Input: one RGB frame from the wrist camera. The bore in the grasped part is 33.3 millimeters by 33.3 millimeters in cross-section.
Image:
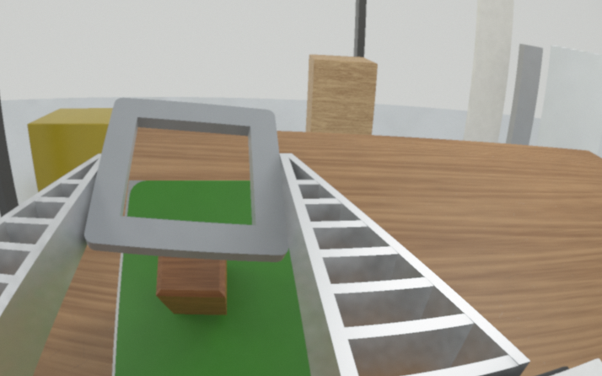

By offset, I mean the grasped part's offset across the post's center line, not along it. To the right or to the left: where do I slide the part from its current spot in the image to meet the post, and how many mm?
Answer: To the left, 6.5 mm

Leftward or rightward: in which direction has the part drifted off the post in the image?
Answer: Rightward

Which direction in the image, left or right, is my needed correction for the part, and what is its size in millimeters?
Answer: Left, 6.5 mm

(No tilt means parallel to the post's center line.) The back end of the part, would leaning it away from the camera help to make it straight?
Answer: No

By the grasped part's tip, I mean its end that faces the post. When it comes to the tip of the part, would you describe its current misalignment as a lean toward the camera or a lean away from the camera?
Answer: Toward

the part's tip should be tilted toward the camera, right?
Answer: no

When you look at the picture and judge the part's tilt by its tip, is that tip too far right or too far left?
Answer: The tip is too far left.

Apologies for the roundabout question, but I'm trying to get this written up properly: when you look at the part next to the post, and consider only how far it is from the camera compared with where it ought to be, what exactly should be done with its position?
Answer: Move it closer to the camera

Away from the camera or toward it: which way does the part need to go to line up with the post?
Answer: toward
